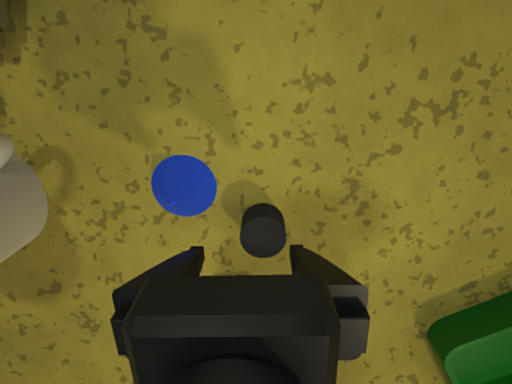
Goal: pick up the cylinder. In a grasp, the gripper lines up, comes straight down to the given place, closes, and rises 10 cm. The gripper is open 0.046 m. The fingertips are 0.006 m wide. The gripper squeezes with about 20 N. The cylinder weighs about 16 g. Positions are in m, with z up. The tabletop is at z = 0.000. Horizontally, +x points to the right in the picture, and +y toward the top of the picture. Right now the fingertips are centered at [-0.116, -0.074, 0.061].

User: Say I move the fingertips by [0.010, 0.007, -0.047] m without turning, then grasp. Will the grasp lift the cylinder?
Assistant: No

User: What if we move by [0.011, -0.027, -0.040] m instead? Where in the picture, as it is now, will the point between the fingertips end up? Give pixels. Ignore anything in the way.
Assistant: [265, 254]

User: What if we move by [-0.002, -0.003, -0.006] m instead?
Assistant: [243, 250]

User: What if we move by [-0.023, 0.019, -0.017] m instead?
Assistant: [207, 207]

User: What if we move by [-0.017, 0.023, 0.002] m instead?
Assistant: [212, 213]

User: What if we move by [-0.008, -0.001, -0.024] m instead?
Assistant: [236, 231]

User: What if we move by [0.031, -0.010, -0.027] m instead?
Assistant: [297, 243]

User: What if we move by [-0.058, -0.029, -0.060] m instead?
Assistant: [173, 242]

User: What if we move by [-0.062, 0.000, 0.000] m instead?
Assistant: [132, 250]
